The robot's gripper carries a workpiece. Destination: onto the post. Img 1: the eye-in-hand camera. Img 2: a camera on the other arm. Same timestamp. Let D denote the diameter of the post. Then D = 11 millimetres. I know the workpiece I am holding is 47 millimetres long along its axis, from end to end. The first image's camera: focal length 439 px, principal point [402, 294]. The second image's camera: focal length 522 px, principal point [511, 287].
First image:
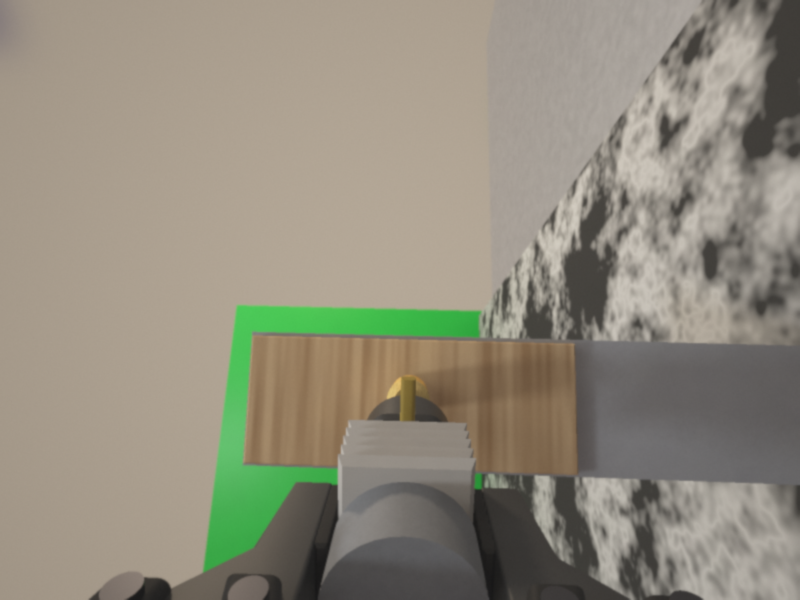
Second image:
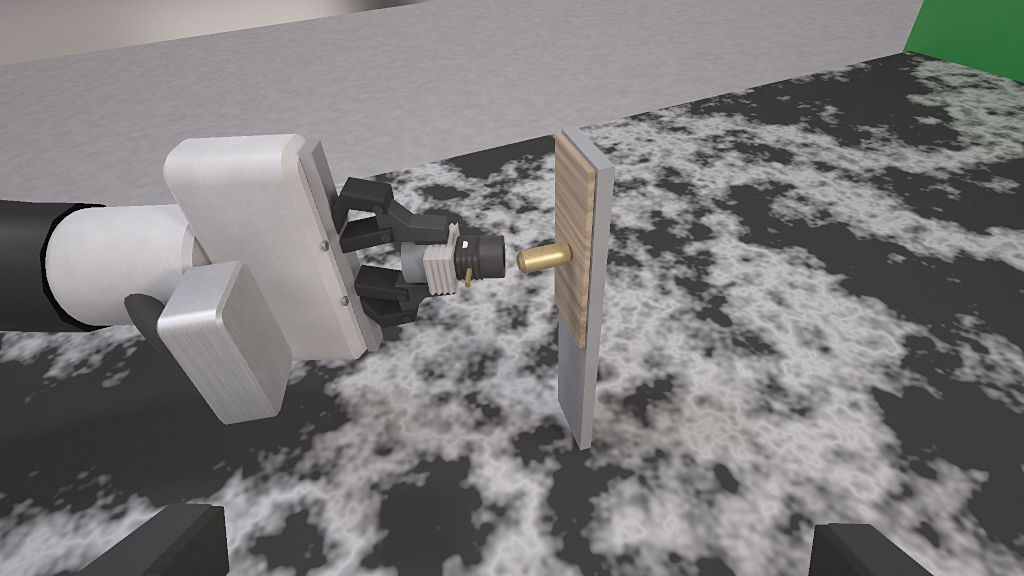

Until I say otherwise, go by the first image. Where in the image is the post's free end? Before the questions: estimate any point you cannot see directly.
[408, 401]
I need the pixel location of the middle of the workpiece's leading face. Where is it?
[407, 435]
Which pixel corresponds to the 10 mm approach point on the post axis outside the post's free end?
[407, 406]
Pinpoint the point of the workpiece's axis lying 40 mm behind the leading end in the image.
[404, 569]
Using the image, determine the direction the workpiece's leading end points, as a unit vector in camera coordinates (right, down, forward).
[0.02, -0.18, 0.98]
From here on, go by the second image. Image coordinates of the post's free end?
[518, 263]
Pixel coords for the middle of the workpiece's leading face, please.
[503, 256]
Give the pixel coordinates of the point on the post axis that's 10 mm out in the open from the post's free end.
[498, 267]
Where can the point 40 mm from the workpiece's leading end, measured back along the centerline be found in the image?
[421, 259]
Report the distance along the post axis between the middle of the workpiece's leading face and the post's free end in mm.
5.1 mm
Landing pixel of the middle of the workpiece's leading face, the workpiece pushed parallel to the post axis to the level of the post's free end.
[514, 254]
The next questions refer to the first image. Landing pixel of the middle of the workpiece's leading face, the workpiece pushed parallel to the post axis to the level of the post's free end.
[407, 431]
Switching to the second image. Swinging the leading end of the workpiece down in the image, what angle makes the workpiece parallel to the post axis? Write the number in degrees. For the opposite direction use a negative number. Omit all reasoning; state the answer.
-10
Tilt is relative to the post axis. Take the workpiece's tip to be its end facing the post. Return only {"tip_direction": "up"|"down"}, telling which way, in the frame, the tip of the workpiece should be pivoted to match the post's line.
{"tip_direction": "up"}
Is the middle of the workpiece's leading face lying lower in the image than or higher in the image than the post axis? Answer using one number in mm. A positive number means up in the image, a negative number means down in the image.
4.5
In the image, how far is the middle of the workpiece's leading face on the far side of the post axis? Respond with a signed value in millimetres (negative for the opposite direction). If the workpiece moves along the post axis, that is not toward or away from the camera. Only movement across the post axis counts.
5.7
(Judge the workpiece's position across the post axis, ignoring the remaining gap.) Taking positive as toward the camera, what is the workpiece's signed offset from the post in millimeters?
-5.7 mm
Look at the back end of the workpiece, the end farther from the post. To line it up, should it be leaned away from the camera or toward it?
Toward it
